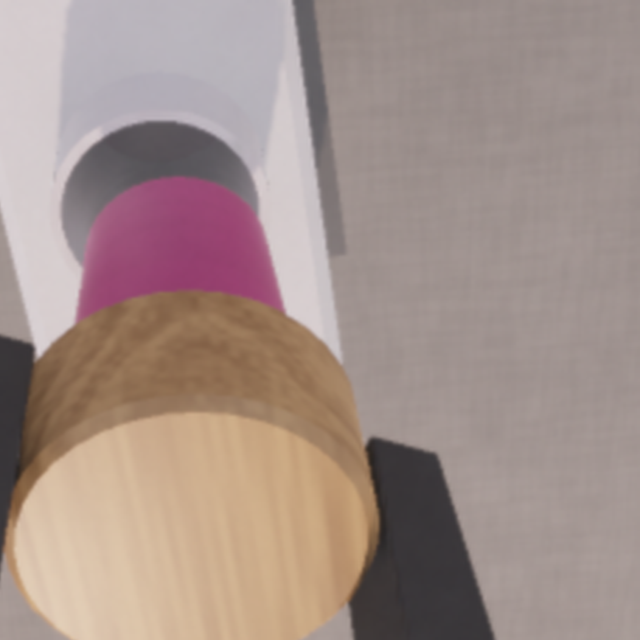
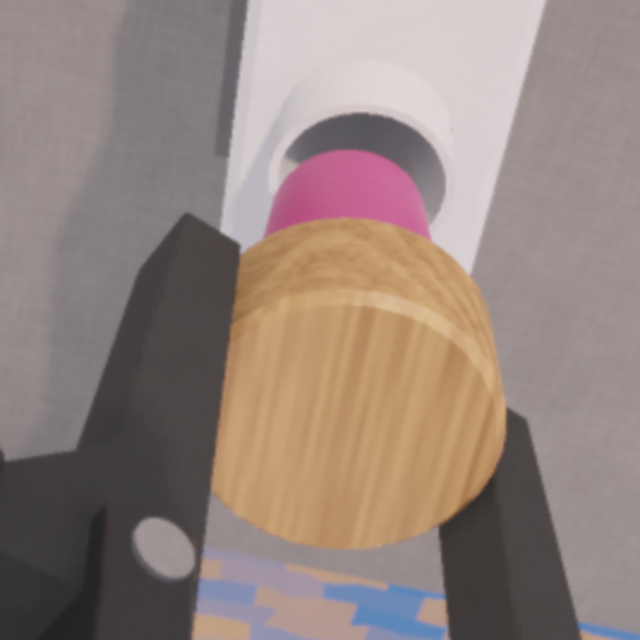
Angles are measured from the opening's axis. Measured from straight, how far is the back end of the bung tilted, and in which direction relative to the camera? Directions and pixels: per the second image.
7°, toward the camera

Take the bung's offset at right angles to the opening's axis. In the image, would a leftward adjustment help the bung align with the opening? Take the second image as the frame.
No

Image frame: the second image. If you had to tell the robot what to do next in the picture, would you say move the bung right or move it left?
I'd say move it right.

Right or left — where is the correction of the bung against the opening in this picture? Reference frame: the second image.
Right

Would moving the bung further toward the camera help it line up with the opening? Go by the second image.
No

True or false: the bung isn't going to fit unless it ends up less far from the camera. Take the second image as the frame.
False

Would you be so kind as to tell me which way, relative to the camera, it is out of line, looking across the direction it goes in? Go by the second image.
Toward the camera
